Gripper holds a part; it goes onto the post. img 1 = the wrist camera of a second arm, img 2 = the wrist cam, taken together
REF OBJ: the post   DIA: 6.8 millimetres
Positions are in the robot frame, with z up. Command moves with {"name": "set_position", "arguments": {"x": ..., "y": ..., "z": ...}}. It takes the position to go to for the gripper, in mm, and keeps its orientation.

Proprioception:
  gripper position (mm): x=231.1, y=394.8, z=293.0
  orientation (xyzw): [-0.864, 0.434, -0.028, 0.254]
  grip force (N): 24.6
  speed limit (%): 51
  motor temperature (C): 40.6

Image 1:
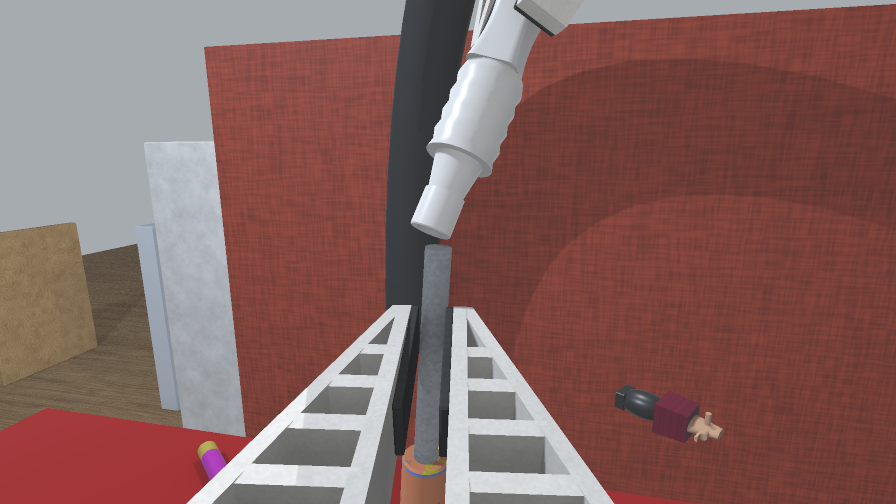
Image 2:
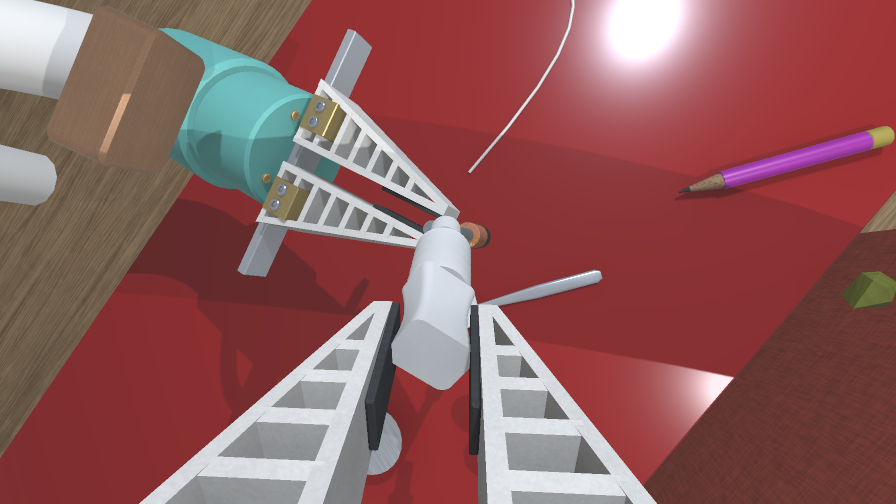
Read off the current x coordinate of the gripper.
231.1
